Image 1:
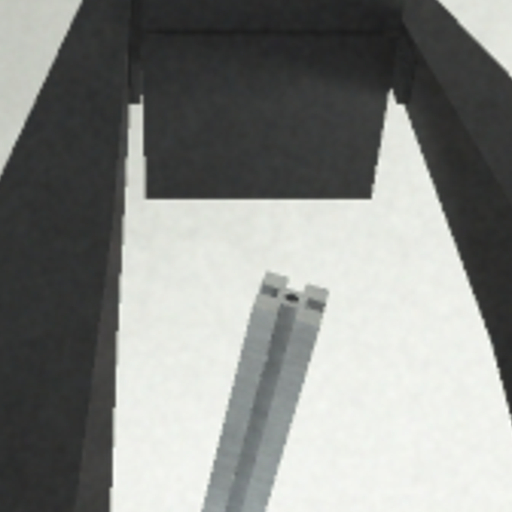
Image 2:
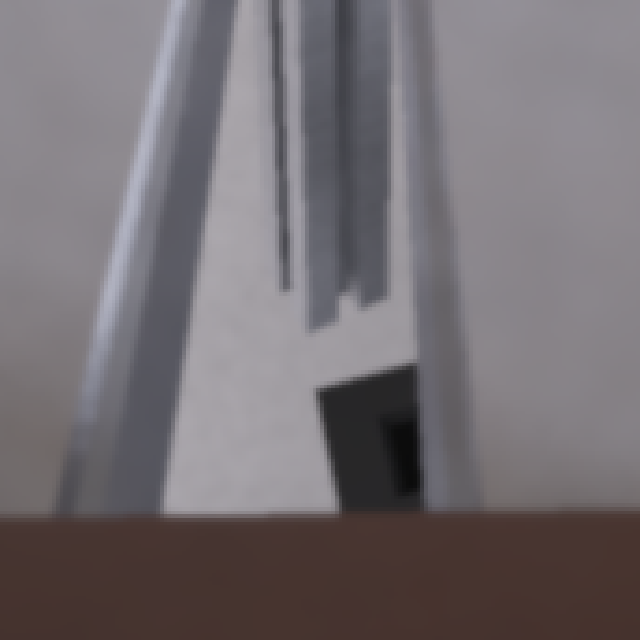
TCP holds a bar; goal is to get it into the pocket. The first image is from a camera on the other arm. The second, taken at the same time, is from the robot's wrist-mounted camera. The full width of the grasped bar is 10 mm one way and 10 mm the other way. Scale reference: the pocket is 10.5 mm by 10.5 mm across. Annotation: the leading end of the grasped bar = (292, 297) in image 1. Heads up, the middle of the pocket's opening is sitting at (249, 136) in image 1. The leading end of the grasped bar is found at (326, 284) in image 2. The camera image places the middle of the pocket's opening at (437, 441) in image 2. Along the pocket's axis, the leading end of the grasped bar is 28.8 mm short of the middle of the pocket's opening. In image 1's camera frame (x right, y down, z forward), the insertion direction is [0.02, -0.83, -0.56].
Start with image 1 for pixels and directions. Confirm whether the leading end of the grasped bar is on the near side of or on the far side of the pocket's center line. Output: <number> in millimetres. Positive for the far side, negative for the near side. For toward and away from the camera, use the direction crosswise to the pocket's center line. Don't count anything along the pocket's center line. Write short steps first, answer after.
Image 1: leading end at (292, 297), pocket at (249, 136)
Image 2: leading end at (326, 284), pocket at (437, 441)
Let g be the gap along the axis, d the offset away from image 1's camera, and s the offset to the right in image 1
s ≈ 7.8 mm
In image 1 it looks 23.3 mm out along the axis: 0.83 g - 0.55 d + 0.02 s = 23.3
In image 2 it looks 18.9 mm out along the axis: 0.65 g + 0.74 d - 0.14 s = 18.9
Solving: g = 28.9 mm, d = 1.6 mm
Answer: 1.6
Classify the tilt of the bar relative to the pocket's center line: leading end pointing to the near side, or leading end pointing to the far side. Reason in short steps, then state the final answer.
Leading end at (292, 297)
30 mm back along its center line: (251, 448)
If it were straight, that would be at (277, 429)
The difference has a component of 24.8 px to the near side
At about 5.1 px/mm, that's 24.8 / 5.1 = 4.9 mm
Its rear end leans asin(4.9 / 30) = 9° that way, so its leading end points to the far side
Answer: far side
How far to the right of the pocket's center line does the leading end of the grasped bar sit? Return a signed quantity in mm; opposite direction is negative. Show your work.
Leading end at (292, 297), pocket at (249, 136)
Gap along the axis ≈ 28.8 mm
Pushed straight in, it lands at (310, 134)
Its miss has a component of 60.8 px right
Scale that way ≈ 7.83 px/mm
Offset = 60.8 / 7.83 = 7.8 mm
Answer: 7.8
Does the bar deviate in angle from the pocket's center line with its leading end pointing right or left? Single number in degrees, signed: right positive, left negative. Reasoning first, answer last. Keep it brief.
Leading end at (292, 297)
30 mm back along its center line: (251, 448)
If it were straight, that would be at (277, 429)
The difference has a component of 24.7 px left
At about 6.1 px/mm, that's 24.7 / 6.1 = 4.0 mm
Its rear end leans asin(4.0 / 30) = 8° that way, so its leading end points right
Answer: 8
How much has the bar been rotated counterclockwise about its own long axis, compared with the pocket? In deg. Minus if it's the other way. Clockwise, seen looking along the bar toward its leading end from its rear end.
19
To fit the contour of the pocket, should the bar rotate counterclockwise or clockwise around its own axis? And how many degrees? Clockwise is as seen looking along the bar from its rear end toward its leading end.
19° clockwise
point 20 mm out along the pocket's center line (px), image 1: (241, 254)
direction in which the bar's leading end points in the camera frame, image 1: [0.17, -0.89, -0.43]
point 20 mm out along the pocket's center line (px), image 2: (409, 323)
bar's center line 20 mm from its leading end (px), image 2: (324, 159)
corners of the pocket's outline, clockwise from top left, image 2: (386, 420), (469, 397), (489, 464), (403, 488)
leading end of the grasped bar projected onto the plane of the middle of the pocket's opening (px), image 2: (372, 457)
